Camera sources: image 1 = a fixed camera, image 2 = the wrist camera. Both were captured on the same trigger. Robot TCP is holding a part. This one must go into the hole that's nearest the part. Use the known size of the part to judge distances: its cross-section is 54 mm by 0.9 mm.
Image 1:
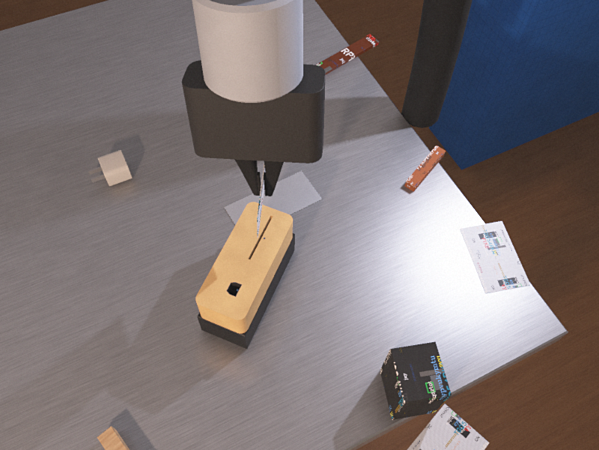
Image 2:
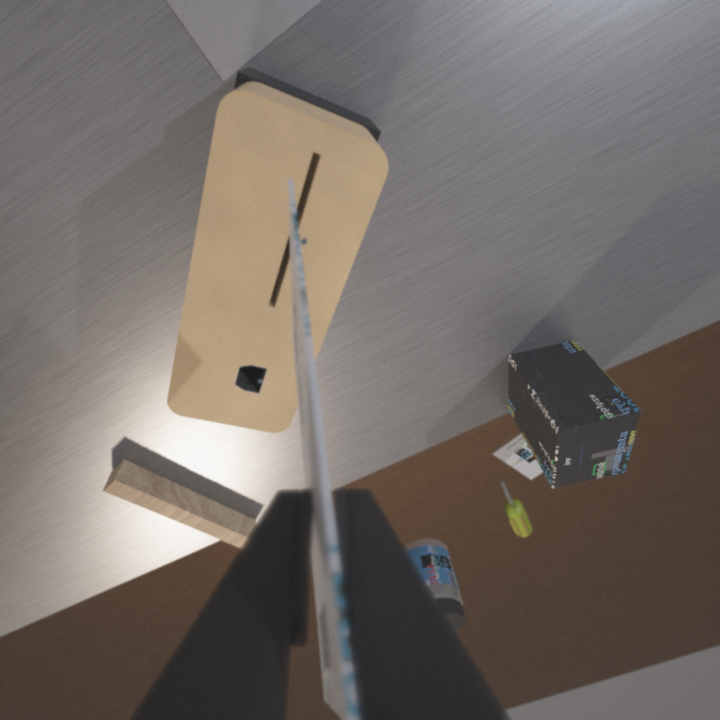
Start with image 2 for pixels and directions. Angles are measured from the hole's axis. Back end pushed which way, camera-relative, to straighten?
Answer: Toward the camera.

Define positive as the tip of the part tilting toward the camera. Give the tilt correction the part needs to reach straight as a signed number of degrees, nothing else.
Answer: -18

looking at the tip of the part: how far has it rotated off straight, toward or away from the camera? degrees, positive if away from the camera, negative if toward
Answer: -18°

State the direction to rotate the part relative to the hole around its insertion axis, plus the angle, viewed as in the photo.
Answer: clockwise, 17°

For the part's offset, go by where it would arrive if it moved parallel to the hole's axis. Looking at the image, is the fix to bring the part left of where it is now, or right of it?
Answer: The fix is to bring it left.

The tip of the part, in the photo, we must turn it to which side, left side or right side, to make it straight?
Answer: right

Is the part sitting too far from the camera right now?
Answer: No

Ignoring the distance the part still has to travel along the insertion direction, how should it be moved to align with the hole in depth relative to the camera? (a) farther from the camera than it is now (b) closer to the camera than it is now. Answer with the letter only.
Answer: a

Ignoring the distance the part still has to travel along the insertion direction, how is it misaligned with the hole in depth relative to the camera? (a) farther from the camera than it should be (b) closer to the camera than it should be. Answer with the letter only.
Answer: b
